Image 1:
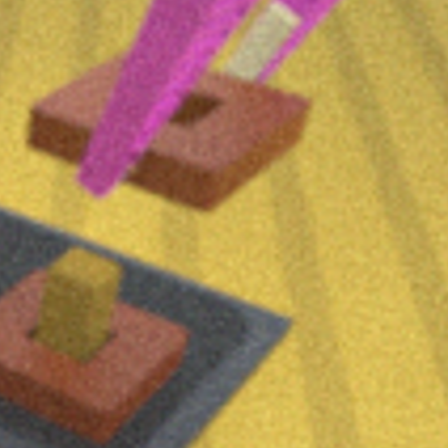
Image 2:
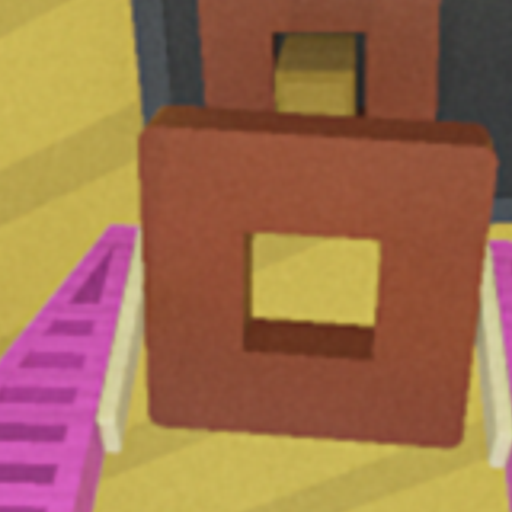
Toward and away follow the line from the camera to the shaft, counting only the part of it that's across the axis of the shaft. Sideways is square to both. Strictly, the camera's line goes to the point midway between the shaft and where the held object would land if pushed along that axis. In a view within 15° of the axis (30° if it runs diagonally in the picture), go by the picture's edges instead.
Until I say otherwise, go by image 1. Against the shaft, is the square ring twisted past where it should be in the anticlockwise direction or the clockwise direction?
clockwise
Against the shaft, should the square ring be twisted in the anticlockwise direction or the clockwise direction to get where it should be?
anticlockwise
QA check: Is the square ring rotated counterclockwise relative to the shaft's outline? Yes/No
No
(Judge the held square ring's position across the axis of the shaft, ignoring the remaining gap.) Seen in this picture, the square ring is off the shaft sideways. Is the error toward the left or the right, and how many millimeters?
Toward the right, 11.7 mm
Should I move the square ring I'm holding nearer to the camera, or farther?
I should move it farther.
